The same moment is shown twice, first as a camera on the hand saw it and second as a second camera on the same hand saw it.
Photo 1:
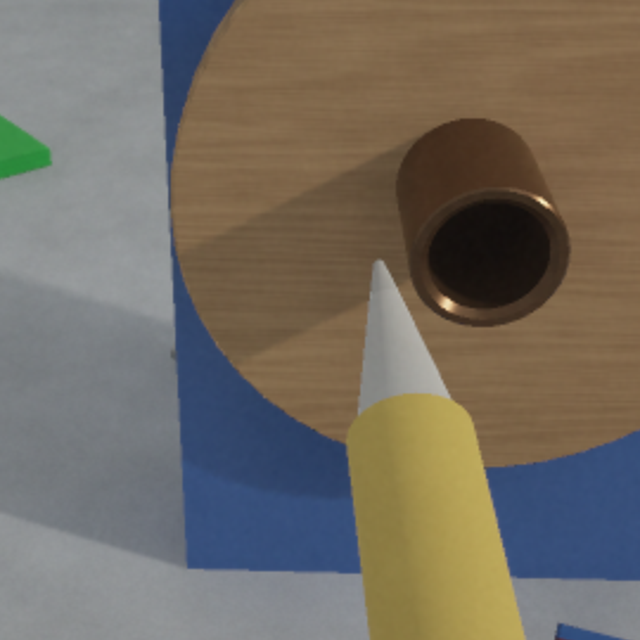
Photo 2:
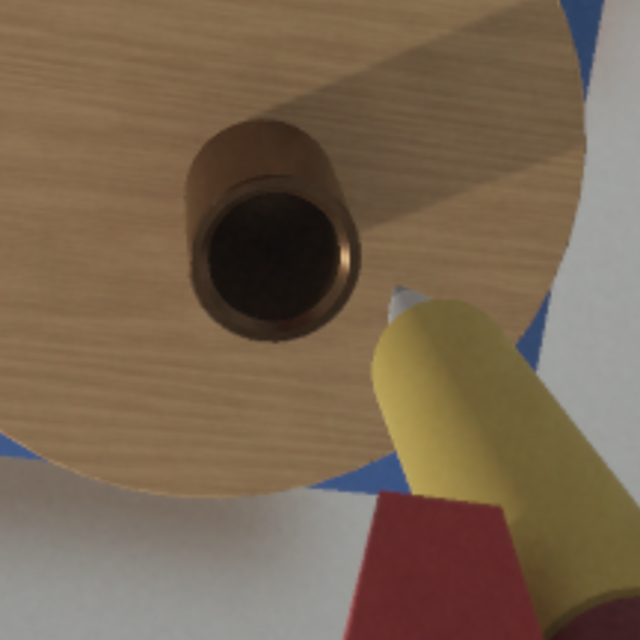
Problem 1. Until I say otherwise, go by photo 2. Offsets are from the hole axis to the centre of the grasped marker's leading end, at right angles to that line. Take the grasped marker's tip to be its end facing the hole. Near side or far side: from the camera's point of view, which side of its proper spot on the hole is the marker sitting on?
Far side

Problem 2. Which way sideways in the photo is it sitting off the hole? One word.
right

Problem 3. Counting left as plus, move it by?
14.4 mm

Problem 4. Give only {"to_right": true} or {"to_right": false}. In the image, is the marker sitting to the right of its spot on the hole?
{"to_right": true}

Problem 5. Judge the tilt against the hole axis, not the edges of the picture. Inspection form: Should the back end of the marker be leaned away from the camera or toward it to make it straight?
The back end should be leaned 9° away from the camera.

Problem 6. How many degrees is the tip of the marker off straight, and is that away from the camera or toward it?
9°, away from the camera

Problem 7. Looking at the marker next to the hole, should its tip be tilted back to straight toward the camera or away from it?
Its tip should be tilted back toward the camera.
